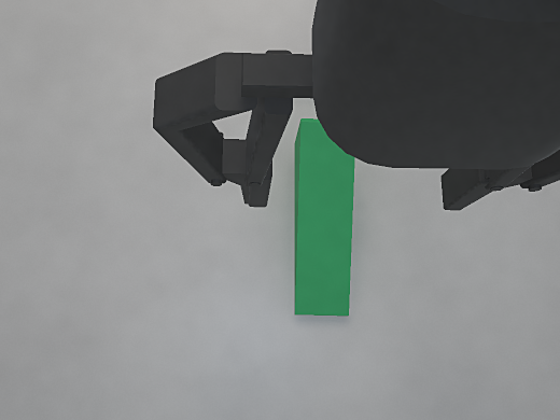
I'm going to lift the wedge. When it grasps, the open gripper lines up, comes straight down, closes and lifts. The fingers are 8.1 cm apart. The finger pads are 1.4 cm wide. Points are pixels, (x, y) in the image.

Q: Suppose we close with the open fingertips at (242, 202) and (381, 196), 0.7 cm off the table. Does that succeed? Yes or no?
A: Yes
